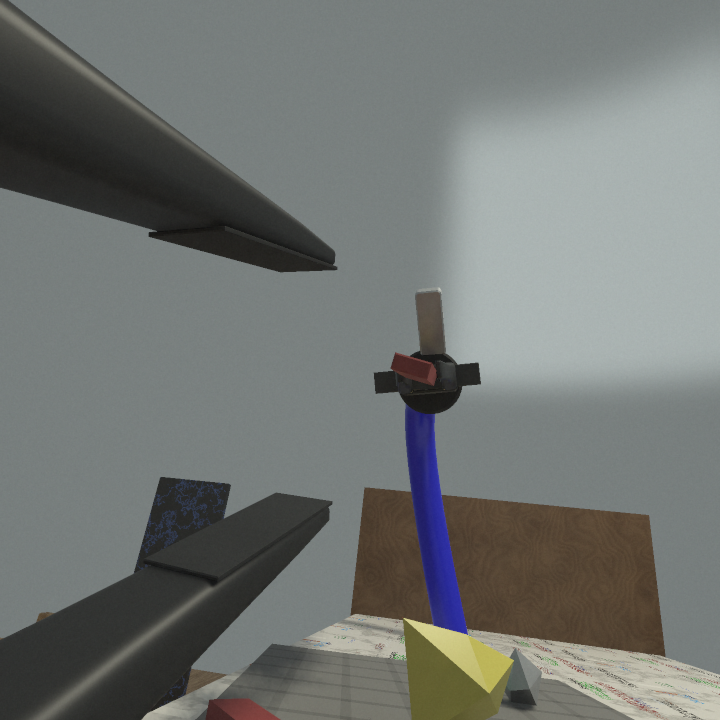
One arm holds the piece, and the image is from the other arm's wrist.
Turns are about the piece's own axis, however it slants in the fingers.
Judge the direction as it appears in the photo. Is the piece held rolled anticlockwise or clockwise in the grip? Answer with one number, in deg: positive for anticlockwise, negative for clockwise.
-22.2

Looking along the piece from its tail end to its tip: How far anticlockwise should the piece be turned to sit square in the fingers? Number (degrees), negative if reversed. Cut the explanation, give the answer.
-22.2

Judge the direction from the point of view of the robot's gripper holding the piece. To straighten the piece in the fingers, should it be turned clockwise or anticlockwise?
Clockwise
